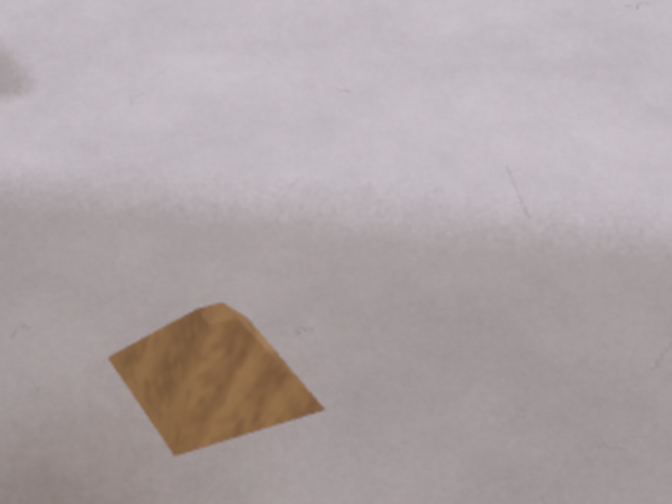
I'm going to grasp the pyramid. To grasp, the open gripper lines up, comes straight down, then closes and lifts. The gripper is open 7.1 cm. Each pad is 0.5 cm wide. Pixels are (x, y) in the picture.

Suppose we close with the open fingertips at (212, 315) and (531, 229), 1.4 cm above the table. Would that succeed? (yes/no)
no
